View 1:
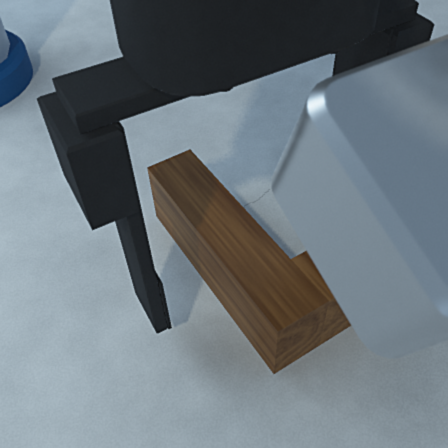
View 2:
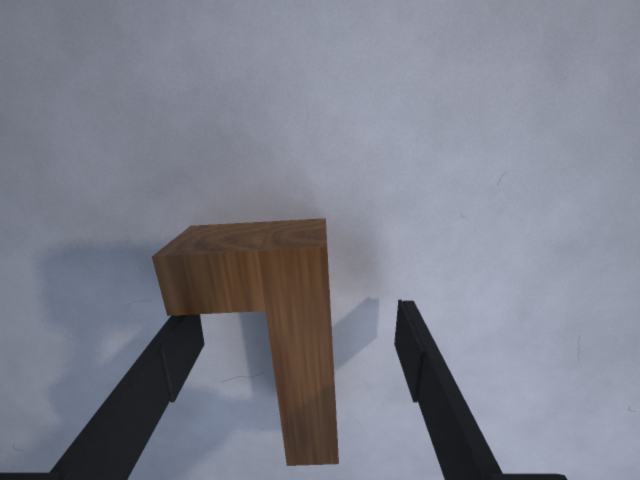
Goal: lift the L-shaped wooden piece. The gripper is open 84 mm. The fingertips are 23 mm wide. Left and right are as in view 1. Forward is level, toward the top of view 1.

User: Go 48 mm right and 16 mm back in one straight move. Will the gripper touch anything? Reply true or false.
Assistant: true
